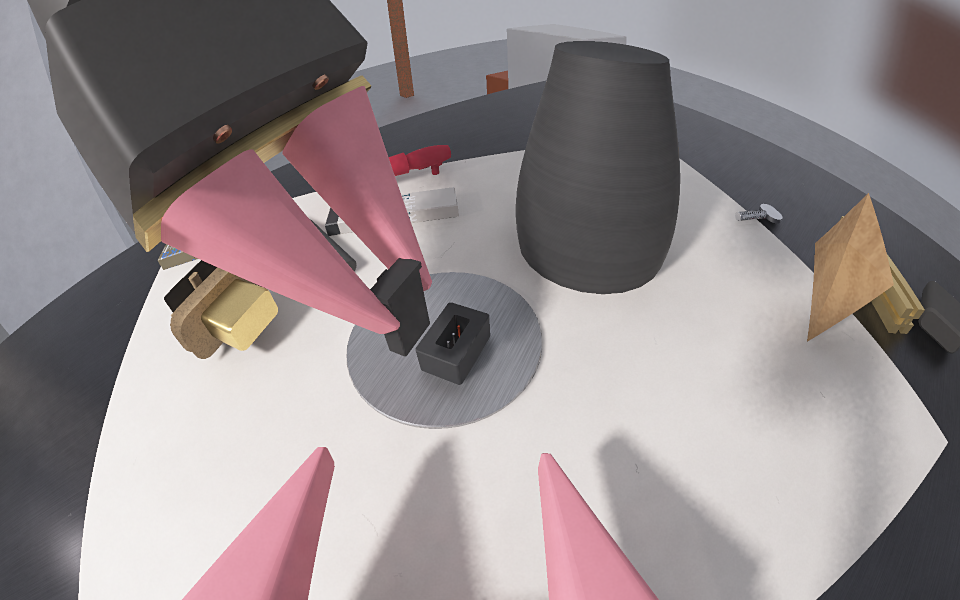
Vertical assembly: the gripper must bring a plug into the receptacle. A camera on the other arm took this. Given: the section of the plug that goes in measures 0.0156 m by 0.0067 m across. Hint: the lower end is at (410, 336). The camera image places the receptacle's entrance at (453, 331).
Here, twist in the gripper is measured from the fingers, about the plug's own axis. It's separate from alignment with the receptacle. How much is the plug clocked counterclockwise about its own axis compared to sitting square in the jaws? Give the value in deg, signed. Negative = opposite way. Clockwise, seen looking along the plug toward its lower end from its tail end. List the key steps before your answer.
Across its lower end, its midline runs from (401, 333) to (419, 340)
Square in the fingers, that would run from (401, 333) to (419, 340)
So it's rolled about 0°
Answer: 0

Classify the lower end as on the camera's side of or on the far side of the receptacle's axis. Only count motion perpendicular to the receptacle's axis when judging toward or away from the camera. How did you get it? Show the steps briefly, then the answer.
Lower end at (410, 336), receptacle at (453, 331)
Gap along the axis ≈ 15.3 mm
Pushed straight in, it lands at (418, 364)
Its miss has a component of 25.3 px towards the camera
Scale that way ≈ 2.14 px/mm
Offset = 25.3 / 2.14 = 11.8 mm
Answer: Camera's side

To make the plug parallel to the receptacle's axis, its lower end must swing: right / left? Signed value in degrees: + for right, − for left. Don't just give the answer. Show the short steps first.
Lower end at (410, 336)
20 mm back along its center line: (398, 292)
If it were straight, that would be at (398, 292)
The difference has a component of 0.1 px right
At about 3.44 px/mm, that's 0.1 / 3.44 = 0.0 mm
Its tail end leans asin(0.0 / 20) = 0° that way
Answer: 0
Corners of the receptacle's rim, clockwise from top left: (454, 314), (470, 319), (451, 349), (434, 343)
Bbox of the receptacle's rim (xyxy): [434, 314, 470, 349]
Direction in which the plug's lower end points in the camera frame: [0.05, 0.71, 0.70]
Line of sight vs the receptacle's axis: 41°
